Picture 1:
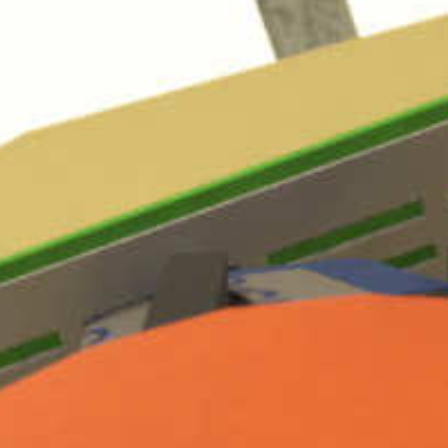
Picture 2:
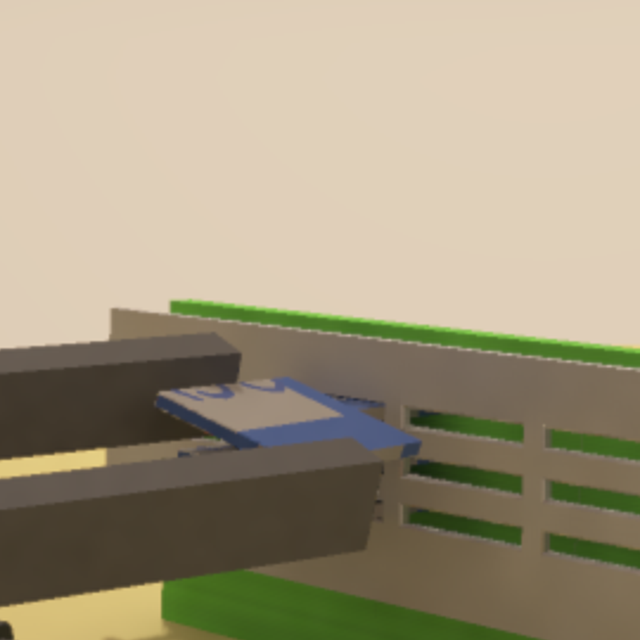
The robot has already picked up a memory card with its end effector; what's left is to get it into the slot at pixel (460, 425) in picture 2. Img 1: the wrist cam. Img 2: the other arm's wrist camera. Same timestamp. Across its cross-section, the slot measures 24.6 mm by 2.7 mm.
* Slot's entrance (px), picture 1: (345, 236)
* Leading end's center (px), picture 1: (279, 272)
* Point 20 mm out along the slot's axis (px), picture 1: (362, 272)
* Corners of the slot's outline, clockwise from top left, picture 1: (265, 256), (420, 199), (425, 216), (271, 272)
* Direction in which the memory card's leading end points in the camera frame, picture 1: [-0.37, -0.20, 0.91]
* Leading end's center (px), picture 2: (352, 415)
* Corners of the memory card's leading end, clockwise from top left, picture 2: (289, 376), (423, 441), (418, 455), (284, 390)
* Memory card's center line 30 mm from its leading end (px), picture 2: (234, 432)
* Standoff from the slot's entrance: 11.1 mm
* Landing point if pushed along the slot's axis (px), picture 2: (409, 408)
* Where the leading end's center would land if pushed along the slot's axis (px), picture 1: (275, 252)
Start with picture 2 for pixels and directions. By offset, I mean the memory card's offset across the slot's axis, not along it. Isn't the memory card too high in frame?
Yes
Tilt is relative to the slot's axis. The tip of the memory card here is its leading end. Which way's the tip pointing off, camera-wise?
Away from the camera.
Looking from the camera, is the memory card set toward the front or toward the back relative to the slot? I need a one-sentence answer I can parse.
It is set toward the back.
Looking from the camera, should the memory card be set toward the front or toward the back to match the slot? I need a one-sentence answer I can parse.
It should be set toward the front.
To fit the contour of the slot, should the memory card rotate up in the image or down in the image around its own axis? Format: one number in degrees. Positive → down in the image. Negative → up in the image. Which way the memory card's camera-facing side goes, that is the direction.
-18
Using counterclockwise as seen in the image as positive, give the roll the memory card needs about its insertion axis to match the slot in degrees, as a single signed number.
18
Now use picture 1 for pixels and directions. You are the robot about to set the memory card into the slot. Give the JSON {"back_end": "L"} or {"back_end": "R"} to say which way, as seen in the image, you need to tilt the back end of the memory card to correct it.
{"back_end": "L"}
